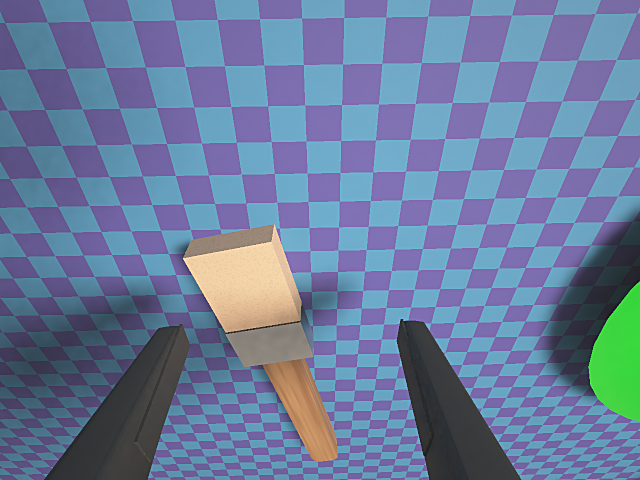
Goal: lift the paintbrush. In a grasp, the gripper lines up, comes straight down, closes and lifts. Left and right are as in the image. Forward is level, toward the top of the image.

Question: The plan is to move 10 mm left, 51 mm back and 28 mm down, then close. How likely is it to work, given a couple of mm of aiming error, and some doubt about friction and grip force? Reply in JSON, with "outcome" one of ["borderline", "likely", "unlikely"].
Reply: {"outcome": "likely"}

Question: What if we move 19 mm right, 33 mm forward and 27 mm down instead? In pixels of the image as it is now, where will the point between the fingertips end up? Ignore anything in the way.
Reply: [342, 214]

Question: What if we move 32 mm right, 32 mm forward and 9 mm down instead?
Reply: [385, 248]
